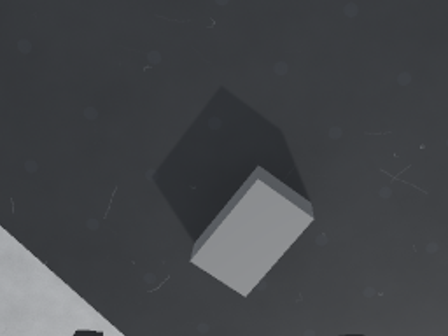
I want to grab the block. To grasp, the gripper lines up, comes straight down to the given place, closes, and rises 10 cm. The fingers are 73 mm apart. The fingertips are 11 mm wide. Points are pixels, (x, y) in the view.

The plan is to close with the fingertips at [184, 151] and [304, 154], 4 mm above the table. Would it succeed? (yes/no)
no
